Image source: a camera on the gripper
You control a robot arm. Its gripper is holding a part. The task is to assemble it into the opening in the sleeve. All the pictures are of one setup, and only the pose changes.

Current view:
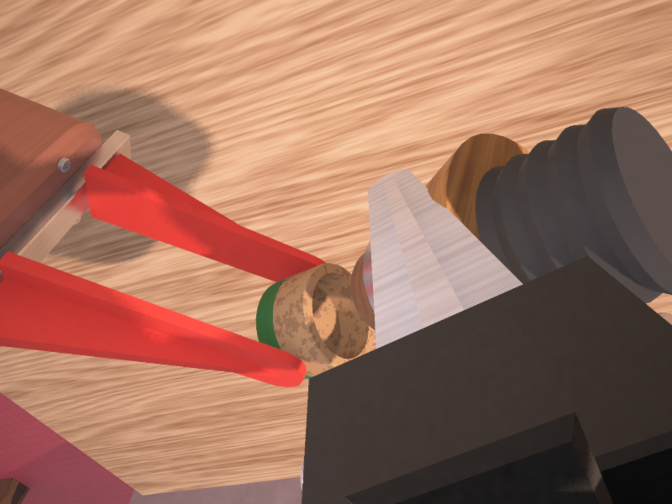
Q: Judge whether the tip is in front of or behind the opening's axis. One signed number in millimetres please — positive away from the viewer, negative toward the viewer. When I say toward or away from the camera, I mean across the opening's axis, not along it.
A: +4.6

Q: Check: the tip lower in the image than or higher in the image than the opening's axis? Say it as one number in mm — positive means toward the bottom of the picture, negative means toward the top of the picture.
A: -3.0

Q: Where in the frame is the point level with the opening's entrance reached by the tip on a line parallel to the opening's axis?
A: x=347, y=303

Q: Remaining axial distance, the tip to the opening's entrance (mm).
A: 16.3 mm

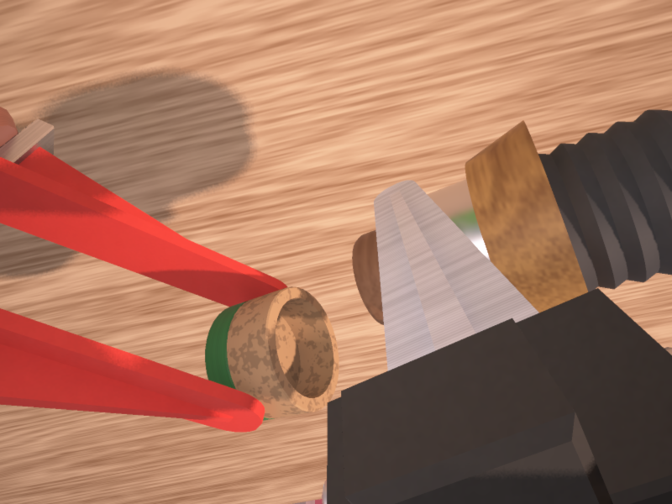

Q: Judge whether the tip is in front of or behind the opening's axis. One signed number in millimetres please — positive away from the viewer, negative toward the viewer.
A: +12.7

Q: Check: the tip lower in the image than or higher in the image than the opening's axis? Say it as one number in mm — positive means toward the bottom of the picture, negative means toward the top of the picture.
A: -13.5

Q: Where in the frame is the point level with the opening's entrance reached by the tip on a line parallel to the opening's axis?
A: x=316, y=298

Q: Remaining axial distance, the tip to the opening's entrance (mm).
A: 22.0 mm

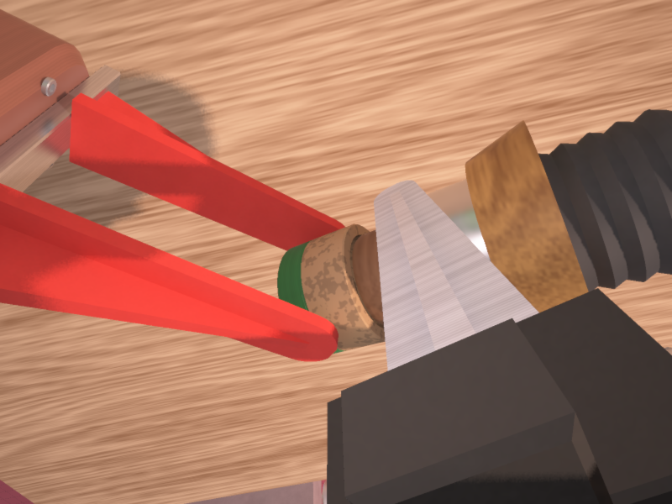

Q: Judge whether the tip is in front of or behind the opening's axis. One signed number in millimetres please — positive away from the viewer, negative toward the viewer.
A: 0.0

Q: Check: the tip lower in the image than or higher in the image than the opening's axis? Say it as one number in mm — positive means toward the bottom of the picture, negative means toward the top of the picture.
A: +0.1

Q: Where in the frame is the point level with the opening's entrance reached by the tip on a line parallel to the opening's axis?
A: x=374, y=280

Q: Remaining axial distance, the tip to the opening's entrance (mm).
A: 0.2 mm

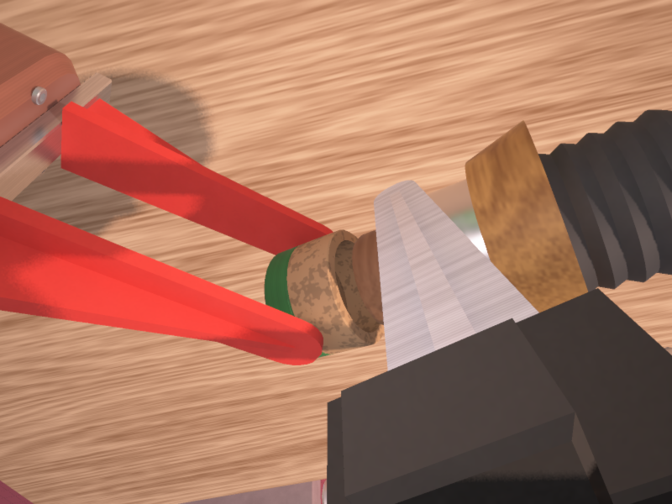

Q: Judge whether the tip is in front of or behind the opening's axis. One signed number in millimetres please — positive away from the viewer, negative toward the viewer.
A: 0.0

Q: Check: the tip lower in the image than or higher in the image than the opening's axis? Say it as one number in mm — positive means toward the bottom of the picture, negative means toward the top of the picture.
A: 0.0

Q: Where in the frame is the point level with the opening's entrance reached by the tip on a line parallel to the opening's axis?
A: x=360, y=285

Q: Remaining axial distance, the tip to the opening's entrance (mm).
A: 5.3 mm

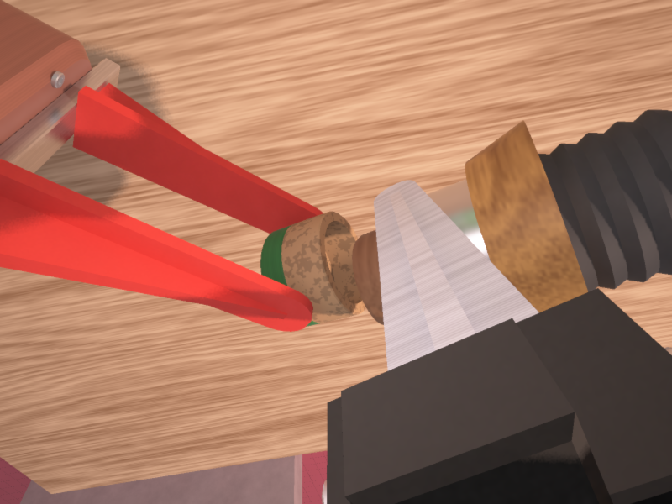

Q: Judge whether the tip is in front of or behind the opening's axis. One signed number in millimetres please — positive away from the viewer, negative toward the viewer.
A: -12.6

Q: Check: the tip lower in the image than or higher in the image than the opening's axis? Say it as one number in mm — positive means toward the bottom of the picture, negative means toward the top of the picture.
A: +8.5

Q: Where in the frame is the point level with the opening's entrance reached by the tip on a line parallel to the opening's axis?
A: x=338, y=290

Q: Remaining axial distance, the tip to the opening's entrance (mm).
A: 13.0 mm

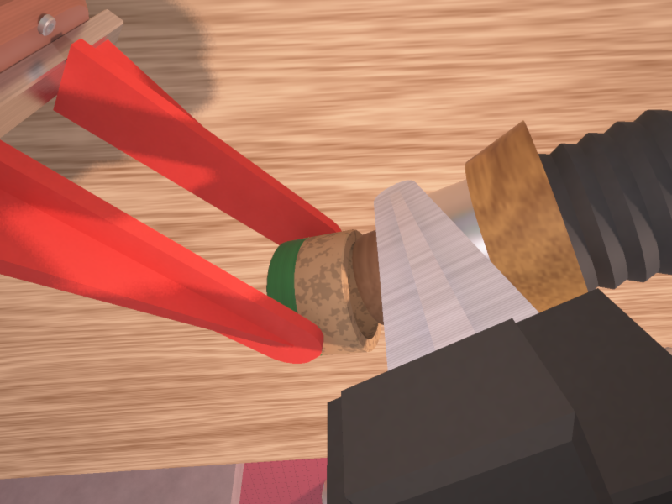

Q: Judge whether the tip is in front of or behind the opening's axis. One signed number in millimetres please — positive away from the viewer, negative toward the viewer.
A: +2.6

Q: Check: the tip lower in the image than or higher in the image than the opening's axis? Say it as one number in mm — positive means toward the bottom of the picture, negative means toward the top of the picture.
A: -2.2

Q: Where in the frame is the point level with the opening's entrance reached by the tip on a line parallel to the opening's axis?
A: x=366, y=281

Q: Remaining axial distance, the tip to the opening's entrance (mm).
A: 2.9 mm

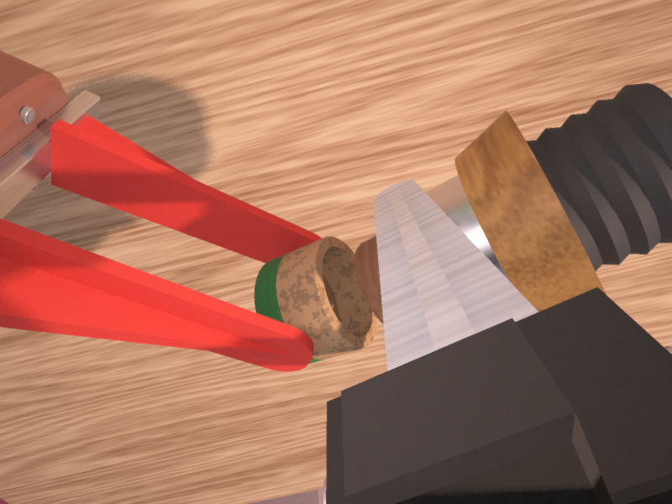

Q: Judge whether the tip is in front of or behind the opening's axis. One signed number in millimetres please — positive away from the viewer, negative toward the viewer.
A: +0.3

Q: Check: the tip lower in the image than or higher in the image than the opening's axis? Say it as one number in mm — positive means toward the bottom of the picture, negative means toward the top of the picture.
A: +2.2

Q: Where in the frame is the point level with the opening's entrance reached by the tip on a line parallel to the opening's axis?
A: x=351, y=296

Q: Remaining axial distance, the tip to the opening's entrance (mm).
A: 10.2 mm

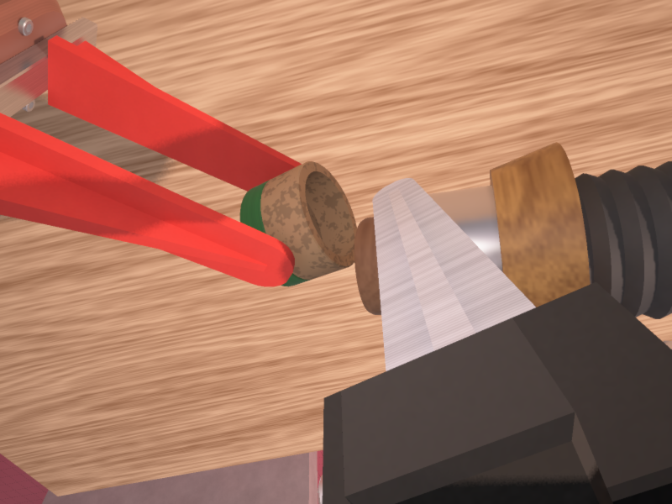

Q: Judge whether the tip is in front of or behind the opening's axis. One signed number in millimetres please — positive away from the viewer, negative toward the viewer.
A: -9.0

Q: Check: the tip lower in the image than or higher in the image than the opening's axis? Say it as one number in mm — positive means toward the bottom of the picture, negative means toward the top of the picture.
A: +19.9

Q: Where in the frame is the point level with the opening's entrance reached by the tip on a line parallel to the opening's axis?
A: x=341, y=275

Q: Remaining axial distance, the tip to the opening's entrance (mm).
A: 9.6 mm
